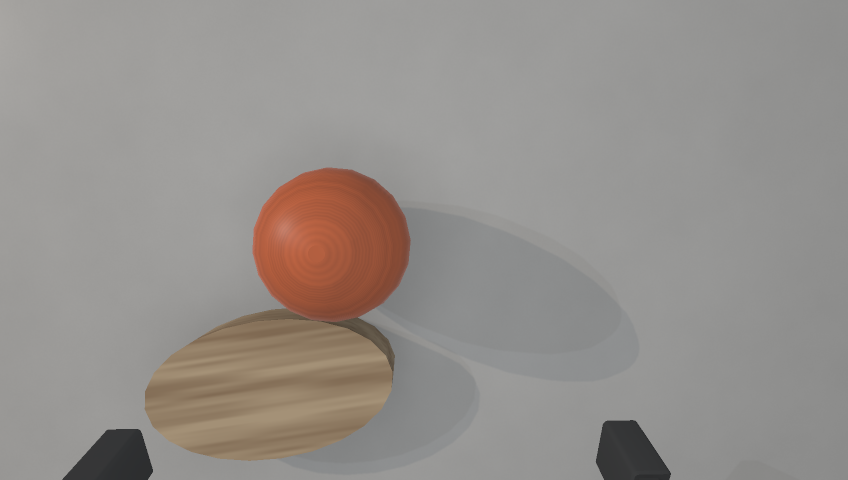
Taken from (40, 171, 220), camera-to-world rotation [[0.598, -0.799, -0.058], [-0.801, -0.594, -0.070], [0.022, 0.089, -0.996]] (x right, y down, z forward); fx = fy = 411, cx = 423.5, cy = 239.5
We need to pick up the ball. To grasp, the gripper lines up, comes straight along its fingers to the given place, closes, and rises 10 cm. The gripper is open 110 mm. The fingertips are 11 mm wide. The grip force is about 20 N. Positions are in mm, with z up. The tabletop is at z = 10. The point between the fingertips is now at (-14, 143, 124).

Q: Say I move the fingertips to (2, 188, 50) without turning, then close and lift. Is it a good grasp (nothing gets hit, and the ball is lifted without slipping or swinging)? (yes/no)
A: yes

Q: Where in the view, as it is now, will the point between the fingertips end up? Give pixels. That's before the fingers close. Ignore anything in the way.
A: (327, 251)
